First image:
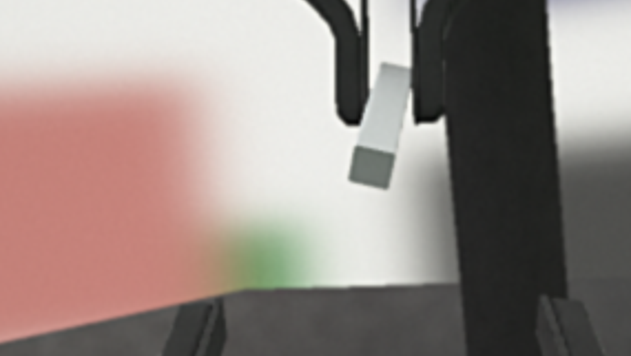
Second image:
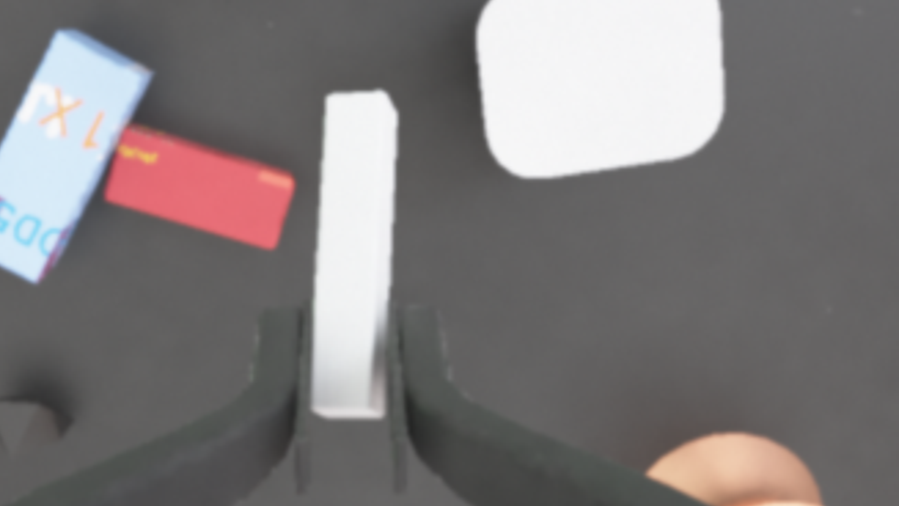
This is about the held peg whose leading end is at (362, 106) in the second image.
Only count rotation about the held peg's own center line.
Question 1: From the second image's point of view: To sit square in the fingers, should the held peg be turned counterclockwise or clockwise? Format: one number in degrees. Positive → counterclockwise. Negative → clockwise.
-15
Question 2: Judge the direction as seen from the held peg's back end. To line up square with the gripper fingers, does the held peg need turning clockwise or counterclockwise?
Clockwise
